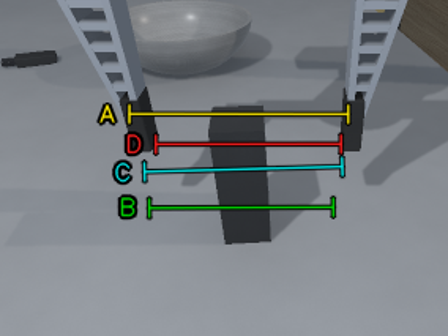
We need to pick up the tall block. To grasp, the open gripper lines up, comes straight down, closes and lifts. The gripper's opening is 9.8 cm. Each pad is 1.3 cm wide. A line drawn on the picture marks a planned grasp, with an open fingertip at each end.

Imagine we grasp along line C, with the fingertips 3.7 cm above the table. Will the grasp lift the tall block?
Yes.
